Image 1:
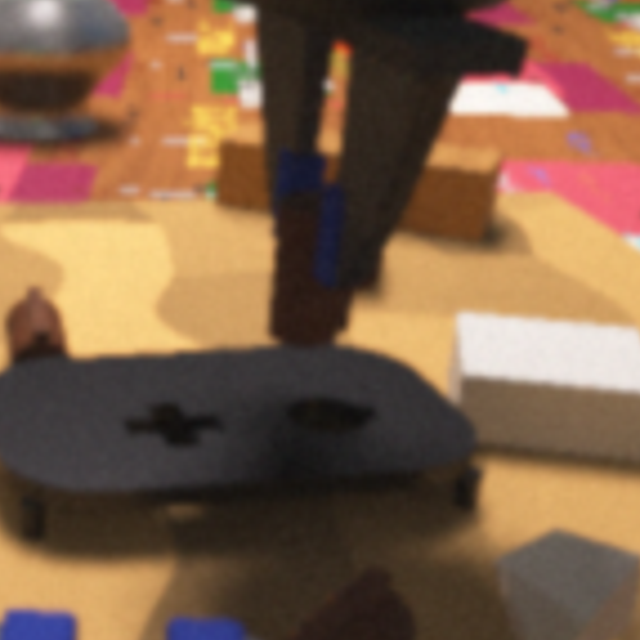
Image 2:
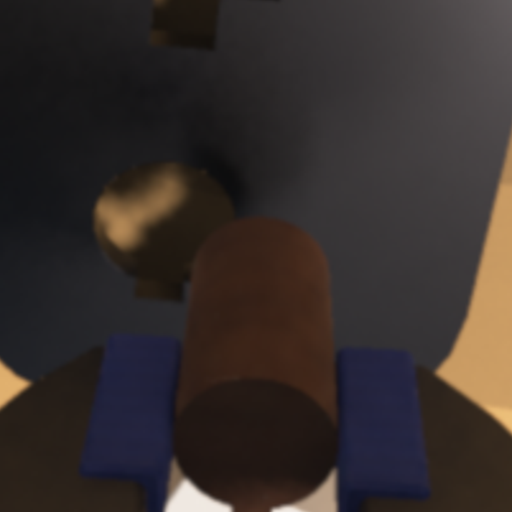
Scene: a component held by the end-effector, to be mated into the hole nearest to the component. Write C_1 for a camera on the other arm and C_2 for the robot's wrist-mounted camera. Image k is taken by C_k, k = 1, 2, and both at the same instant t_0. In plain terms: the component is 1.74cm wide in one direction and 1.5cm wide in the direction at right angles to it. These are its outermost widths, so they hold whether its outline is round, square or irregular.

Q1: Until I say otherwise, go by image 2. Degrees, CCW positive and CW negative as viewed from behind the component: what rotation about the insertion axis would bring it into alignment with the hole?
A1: -4°
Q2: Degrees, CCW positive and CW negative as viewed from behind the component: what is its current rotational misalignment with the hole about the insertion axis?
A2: 4°
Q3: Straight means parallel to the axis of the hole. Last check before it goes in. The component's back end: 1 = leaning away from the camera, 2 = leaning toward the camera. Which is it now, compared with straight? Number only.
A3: 2
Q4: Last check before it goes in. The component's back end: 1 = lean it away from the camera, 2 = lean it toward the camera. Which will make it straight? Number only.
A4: 1
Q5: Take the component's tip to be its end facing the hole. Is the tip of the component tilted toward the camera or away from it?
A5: away
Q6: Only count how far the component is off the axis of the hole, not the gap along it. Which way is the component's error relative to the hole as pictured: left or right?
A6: Right
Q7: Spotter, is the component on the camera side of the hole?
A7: Yes
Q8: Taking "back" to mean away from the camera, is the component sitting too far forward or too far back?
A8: too far forward
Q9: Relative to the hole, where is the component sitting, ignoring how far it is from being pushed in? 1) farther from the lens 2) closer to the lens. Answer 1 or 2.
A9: 2
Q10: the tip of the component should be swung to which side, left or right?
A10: left
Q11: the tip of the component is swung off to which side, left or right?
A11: right
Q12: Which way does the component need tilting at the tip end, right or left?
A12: Left
